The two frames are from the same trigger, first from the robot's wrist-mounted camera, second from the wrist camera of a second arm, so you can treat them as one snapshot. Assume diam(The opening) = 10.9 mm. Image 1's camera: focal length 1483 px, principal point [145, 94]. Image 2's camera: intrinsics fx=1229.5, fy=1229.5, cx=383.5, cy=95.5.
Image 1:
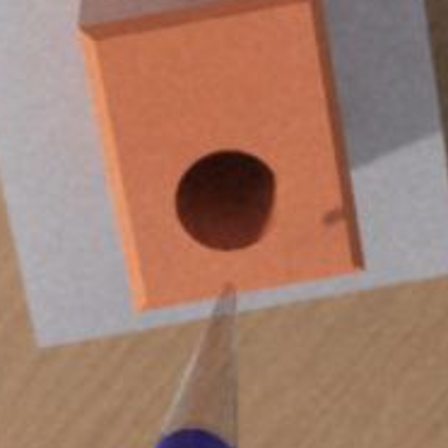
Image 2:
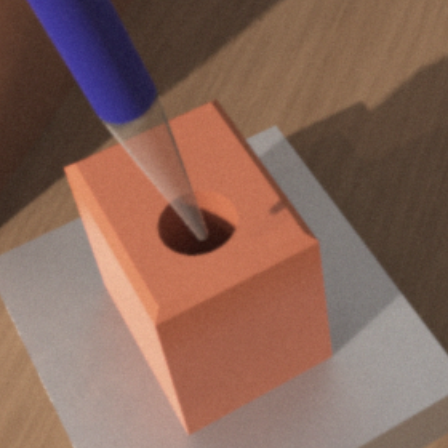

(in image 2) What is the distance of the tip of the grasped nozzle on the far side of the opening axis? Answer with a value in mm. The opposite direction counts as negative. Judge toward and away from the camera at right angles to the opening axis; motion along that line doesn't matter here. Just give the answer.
-7.1
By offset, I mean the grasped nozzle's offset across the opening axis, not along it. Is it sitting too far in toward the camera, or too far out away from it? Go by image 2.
Too far in toward the camera
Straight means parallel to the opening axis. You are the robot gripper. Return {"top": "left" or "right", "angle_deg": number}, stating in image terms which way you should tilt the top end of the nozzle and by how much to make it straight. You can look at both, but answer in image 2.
{"top": "right", "angle_deg": 9}
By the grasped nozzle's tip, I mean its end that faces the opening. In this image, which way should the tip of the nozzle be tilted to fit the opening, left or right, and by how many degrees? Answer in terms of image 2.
Left, 9 degrees
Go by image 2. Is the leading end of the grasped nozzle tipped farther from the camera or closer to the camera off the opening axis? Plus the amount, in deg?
5 degrees farther
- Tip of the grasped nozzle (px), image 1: [229, 289]
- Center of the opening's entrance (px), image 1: [228, 200]
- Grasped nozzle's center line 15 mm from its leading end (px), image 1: [214, 363]
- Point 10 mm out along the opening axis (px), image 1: [236, 234]
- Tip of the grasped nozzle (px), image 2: [203, 235]
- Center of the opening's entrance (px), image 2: [197, 222]
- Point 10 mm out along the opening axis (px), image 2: [186, 176]
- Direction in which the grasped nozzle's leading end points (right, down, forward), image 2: [0.15, 0.56, 0.81]
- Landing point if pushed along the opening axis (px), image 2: [209, 263]
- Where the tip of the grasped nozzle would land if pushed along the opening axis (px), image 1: [224, 266]
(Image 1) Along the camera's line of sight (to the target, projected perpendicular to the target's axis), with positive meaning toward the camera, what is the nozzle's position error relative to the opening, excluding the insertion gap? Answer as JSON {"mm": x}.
{"mm": -6.9}
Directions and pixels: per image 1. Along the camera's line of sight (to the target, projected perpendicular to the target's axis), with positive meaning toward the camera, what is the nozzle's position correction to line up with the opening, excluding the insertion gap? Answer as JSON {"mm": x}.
{"mm": 6.9}
